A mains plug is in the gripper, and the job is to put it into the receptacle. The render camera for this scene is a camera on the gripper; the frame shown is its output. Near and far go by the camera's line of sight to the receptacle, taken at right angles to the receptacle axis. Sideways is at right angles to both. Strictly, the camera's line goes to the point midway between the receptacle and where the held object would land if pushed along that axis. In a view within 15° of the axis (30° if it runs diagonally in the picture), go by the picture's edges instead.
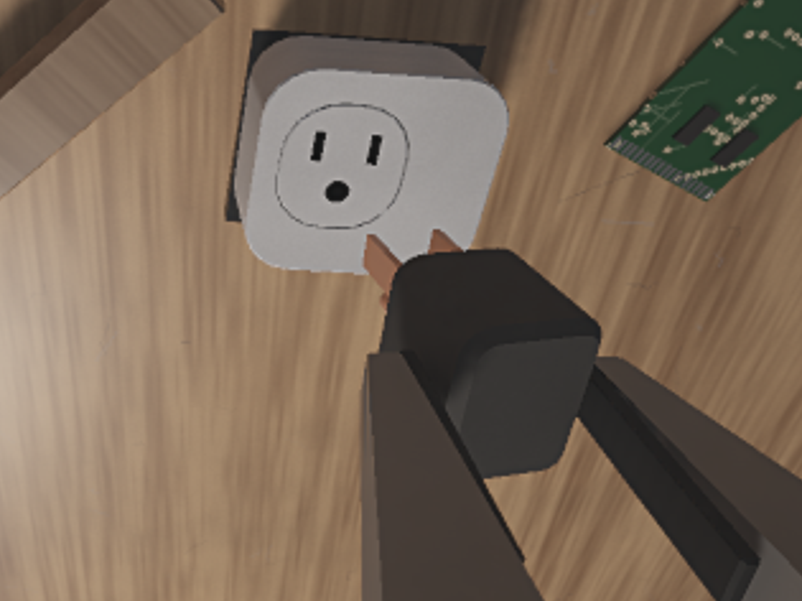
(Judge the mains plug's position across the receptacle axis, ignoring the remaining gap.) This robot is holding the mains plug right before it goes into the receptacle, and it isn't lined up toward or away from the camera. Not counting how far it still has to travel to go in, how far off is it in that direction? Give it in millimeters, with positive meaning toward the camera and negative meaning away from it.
-2.1 mm
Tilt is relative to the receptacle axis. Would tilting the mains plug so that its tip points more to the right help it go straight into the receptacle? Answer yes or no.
yes
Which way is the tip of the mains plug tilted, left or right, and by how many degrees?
Left, 9.7 degrees
